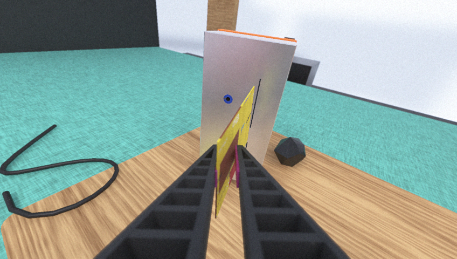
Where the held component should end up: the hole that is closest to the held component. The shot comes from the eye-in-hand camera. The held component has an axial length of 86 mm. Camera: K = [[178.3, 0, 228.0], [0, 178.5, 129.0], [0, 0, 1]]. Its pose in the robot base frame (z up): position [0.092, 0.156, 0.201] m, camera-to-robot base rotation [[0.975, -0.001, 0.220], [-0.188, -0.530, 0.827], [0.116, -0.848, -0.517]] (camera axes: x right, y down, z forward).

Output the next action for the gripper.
Twist the held component 3° clockwise, as seen from its back end. Then guide it straight in.

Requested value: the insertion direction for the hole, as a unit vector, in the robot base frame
[0.46, 0.89, 0.00]

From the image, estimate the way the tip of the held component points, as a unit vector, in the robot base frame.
[0.47, 0.88, 0.01]
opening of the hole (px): [254, 105]
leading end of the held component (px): [250, 115]
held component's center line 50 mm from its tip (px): [235, 146]
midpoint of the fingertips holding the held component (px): [227, 150]
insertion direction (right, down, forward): [0.28, -0.47, 0.84]

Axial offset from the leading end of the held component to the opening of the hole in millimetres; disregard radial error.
Hard to tell at this size: about 12 to 32 mm. A closer look would settle it.
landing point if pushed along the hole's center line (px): [255, 104]
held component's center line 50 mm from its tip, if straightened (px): [236, 146]
